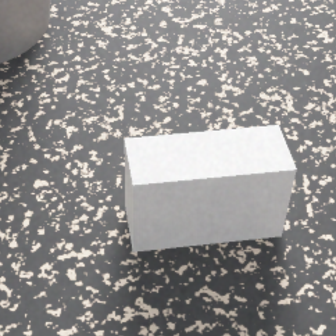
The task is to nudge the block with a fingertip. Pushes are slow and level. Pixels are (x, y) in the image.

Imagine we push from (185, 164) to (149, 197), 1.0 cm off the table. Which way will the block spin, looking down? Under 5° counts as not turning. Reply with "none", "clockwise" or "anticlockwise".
anticlockwise
